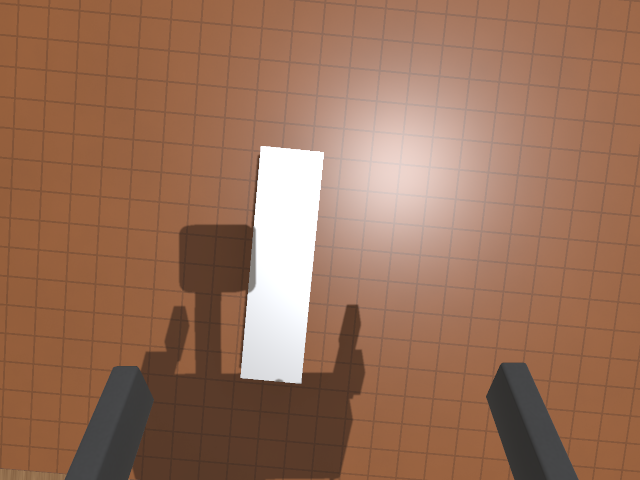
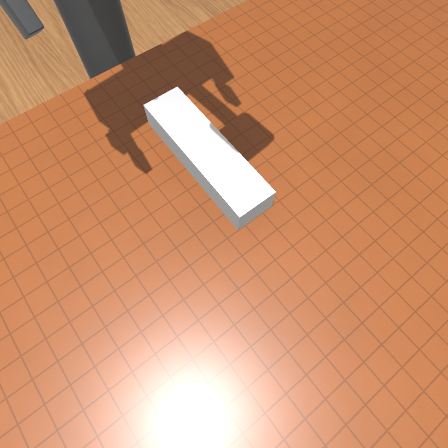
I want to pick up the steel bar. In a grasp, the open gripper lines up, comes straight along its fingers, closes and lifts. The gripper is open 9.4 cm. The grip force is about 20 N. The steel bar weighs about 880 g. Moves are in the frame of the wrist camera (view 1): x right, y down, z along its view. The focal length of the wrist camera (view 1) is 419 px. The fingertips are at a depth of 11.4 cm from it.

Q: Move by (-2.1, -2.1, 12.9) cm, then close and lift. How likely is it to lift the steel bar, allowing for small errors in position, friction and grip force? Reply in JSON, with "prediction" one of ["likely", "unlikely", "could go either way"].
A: {"prediction": "likely"}
